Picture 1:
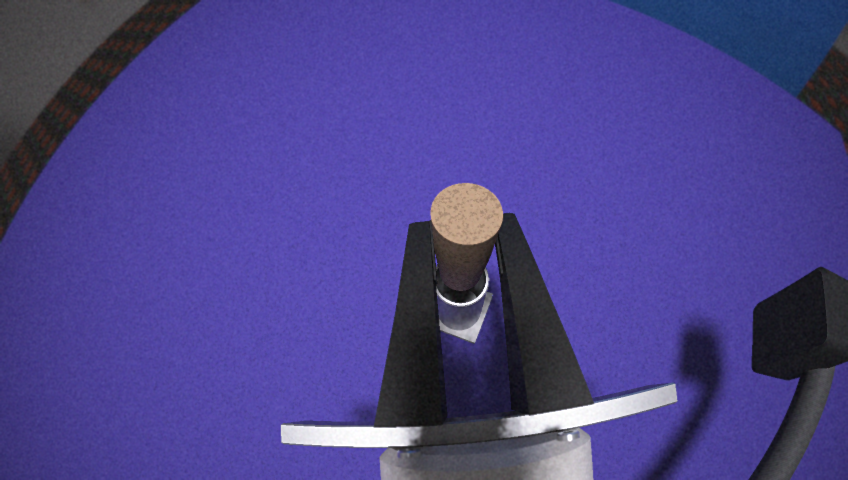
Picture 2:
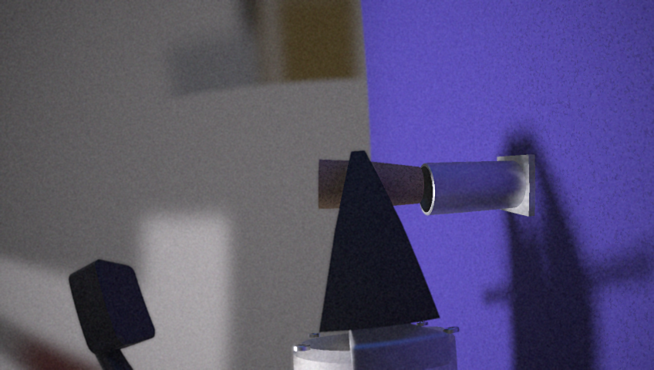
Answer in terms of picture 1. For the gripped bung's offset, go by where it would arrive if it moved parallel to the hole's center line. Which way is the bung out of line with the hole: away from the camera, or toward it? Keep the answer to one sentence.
It is out of line away from the camera.
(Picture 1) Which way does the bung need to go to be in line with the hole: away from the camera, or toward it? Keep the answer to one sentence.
It needs to go toward the camera.
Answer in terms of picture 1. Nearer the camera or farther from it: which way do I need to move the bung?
Nearer the camera.
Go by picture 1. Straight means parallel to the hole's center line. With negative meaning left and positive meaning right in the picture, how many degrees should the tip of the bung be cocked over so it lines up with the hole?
2°
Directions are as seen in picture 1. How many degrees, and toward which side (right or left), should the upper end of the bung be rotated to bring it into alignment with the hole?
2° to the left
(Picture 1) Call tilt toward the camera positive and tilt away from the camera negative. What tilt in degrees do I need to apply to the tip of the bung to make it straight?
-3°
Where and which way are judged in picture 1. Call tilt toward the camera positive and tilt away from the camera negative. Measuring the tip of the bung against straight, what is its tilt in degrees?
+3°
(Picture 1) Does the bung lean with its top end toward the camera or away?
away
